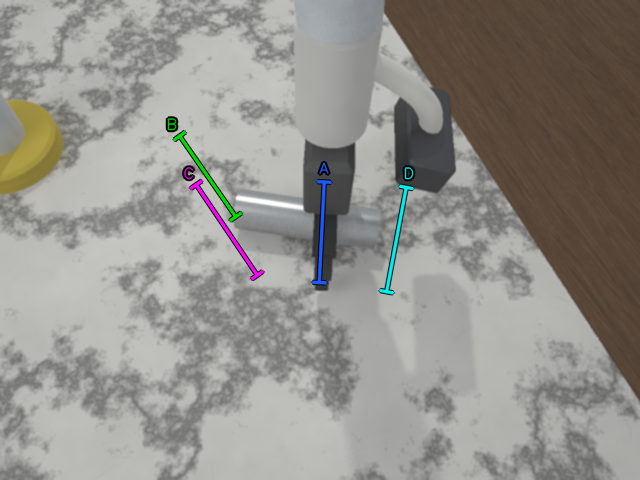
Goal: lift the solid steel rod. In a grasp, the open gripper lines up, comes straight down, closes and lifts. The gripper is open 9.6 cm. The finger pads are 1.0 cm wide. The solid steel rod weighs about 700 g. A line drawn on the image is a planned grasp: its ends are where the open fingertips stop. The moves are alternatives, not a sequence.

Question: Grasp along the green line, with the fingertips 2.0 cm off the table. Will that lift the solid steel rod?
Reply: No

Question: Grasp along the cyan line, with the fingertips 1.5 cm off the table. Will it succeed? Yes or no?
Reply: No
